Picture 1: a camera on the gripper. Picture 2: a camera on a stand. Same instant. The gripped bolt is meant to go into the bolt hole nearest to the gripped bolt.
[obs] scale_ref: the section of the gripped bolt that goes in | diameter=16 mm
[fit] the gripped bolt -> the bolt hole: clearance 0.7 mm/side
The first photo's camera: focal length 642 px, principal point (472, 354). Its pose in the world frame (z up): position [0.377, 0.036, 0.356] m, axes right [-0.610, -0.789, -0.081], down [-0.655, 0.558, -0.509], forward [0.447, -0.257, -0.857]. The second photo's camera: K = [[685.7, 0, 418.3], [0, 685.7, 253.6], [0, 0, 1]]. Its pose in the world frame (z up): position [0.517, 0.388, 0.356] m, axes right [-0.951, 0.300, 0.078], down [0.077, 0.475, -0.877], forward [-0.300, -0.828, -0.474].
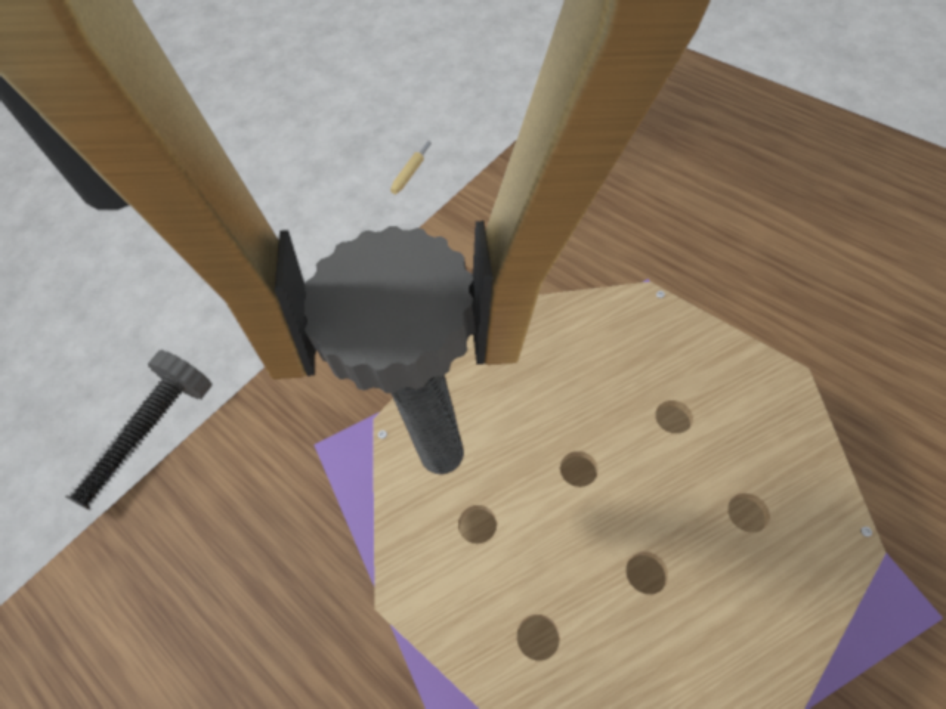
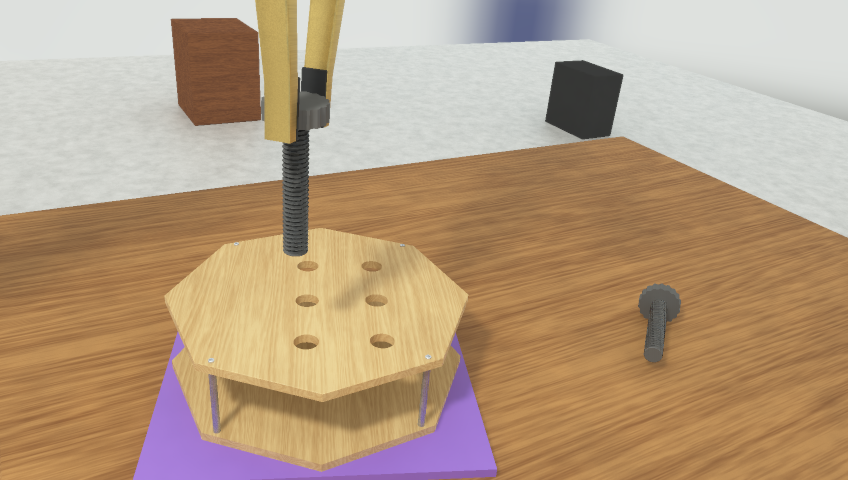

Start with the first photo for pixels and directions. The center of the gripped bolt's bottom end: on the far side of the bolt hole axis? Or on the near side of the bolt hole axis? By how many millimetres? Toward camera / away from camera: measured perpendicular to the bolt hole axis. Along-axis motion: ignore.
Far side, 5.7 mm
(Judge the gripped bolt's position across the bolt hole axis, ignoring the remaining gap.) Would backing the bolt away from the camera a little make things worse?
Yes
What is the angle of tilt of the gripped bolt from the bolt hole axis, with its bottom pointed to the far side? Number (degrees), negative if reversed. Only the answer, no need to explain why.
0.6
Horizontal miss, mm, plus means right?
-5.4 mm
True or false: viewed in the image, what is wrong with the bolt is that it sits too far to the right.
False
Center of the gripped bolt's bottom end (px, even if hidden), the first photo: (442, 454)
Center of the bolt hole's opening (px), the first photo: (477, 524)
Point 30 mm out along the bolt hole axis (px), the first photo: (472, 503)
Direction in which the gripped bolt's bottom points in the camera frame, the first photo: [0.09, 0.50, 0.86]
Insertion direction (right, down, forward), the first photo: [0.08, 0.51, 0.86]
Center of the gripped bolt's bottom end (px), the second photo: (295, 251)
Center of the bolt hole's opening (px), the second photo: (306, 341)
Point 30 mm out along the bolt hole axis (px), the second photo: (306, 305)
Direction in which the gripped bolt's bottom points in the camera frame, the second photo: [-0.09, 0.87, 0.48]
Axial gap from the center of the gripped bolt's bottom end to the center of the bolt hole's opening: 73.3 mm
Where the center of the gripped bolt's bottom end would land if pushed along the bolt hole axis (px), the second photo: (296, 345)
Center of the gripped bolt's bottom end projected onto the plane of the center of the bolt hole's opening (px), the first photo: (462, 515)
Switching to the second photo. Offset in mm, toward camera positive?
4.1 mm
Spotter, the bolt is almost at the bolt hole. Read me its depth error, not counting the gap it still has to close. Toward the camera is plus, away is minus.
+4.1 mm
